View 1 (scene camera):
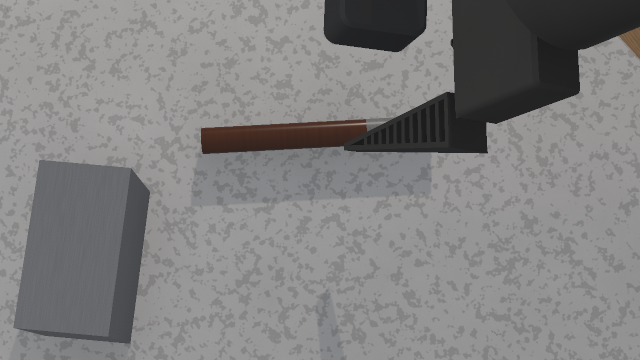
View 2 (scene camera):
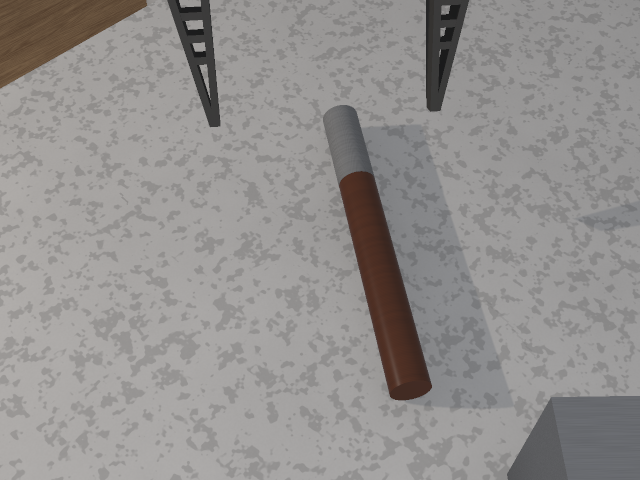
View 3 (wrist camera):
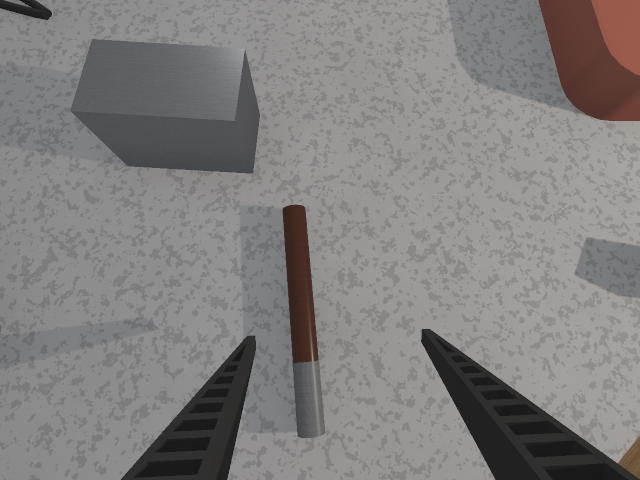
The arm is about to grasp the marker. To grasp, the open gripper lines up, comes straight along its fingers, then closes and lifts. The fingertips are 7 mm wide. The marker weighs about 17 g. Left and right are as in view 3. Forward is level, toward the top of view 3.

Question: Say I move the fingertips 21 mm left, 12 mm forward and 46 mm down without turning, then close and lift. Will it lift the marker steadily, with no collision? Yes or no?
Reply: No

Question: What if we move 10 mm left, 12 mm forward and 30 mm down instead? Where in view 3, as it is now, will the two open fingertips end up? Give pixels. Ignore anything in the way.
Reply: [247, 319] and [387, 314]

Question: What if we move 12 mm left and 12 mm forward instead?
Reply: [230, 315] and [393, 309]

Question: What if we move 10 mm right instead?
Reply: [276, 341] and [441, 335]

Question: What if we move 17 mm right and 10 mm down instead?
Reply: [292, 341] and [448, 335]

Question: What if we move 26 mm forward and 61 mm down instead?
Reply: [272, 301] and [390, 297]

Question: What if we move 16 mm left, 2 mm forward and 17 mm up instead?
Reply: [210, 336] and [395, 329]

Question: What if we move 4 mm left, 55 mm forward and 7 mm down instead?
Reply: [254, 233] and [400, 229]
